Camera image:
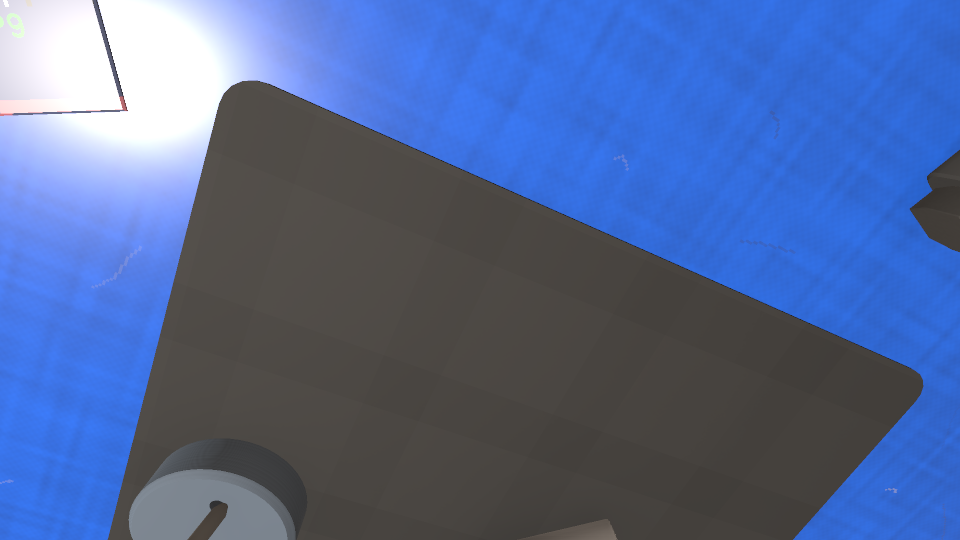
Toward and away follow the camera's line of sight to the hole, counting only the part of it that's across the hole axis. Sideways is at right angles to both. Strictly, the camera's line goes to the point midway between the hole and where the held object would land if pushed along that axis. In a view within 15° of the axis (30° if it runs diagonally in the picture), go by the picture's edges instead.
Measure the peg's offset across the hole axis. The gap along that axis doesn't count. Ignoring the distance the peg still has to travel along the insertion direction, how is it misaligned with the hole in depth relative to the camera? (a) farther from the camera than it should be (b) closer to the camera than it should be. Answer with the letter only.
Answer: b
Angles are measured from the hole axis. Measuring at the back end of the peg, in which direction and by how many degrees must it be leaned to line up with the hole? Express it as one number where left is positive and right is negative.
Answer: -8.8°
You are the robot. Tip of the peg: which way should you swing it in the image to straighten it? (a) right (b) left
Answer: b
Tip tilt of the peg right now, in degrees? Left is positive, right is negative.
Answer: -8.8°
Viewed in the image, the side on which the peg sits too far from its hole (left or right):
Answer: Right
